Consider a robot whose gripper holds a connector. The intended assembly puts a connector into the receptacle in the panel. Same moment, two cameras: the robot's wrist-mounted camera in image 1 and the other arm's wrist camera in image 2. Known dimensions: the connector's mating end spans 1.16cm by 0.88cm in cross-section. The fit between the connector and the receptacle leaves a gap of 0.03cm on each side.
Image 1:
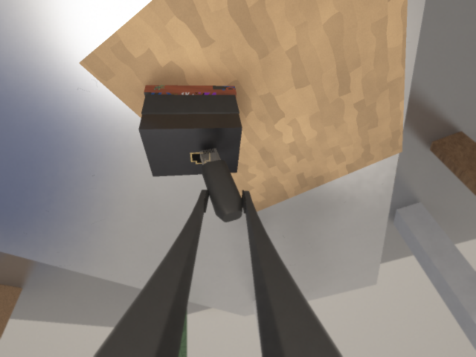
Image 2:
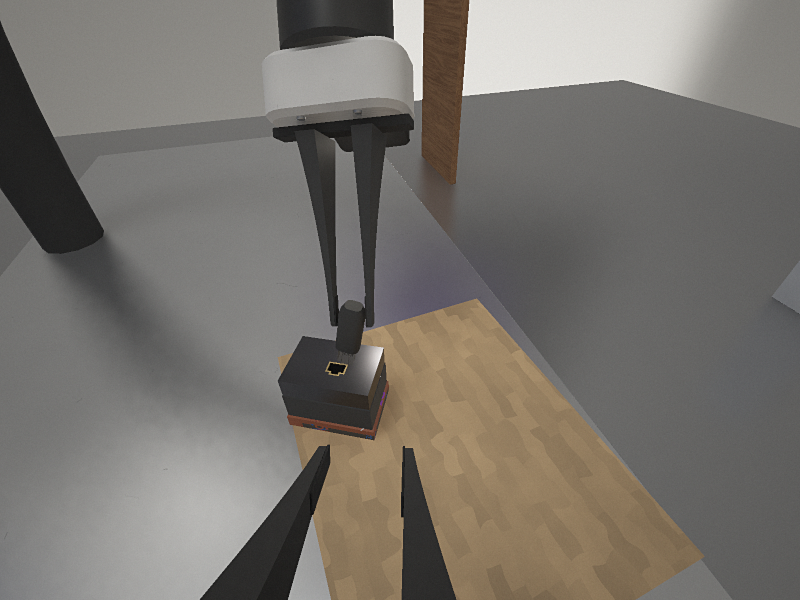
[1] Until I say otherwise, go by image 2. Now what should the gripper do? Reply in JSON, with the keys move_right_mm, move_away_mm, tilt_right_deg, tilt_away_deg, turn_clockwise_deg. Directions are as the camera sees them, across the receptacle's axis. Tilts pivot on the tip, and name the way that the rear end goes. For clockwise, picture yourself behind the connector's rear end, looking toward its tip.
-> {"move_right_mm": -7.8, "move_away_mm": -3.6, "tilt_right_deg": -11, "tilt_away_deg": 5, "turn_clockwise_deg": 1}
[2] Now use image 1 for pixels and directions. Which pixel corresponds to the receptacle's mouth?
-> (200, 157)
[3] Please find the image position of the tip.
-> (207, 152)
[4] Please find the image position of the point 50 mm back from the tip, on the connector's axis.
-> (230, 210)
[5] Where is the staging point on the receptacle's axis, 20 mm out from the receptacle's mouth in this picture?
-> (201, 177)
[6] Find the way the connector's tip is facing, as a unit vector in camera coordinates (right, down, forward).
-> [-0.33, -0.73, 0.60]
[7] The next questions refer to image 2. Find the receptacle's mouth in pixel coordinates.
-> (336, 367)
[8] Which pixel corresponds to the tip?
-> (346, 359)
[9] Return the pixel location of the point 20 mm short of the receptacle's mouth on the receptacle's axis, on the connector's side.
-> (333, 349)
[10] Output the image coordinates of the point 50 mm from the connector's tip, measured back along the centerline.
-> (353, 310)
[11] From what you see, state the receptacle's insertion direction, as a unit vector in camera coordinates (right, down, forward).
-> [0.02, 0.76, 0.64]
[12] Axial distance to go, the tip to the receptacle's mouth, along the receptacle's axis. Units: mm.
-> 3 mm
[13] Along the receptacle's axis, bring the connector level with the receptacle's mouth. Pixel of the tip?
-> (346, 362)
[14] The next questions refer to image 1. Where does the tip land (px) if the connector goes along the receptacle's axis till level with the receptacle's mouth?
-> (207, 150)
